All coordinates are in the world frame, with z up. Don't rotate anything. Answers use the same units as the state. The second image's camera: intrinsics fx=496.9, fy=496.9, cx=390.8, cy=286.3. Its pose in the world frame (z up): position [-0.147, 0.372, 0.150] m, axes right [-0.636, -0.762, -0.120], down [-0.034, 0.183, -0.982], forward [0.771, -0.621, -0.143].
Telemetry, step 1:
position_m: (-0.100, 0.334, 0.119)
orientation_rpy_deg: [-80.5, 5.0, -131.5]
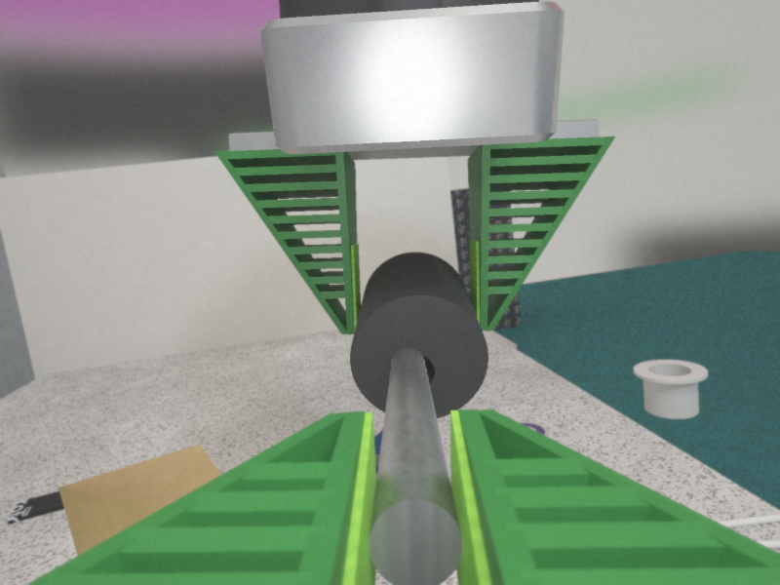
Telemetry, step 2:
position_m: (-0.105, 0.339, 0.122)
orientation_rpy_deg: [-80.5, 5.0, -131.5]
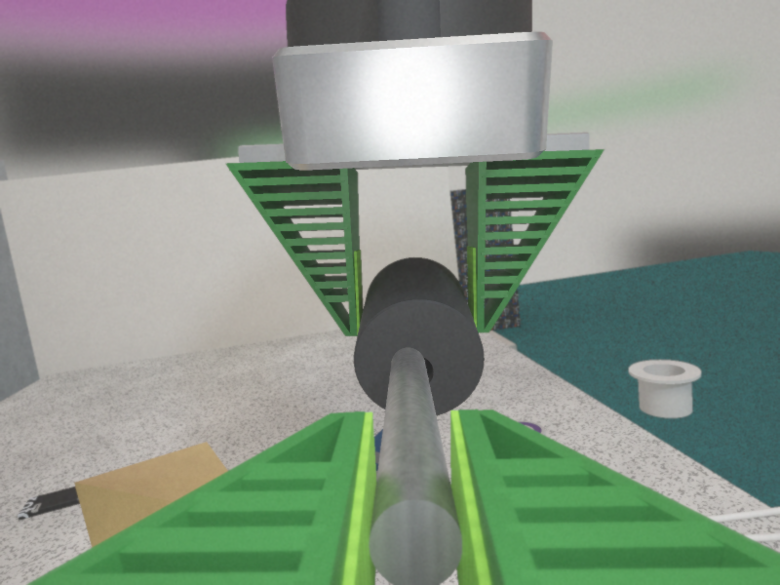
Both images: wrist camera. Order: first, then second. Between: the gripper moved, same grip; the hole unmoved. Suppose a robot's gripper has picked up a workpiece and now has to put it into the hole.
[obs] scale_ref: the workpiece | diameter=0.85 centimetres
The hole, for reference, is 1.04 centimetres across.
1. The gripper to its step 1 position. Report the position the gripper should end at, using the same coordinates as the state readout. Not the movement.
(-0.100, 0.334, 0.119)
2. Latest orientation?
[-80.5, 5.0, -131.5]
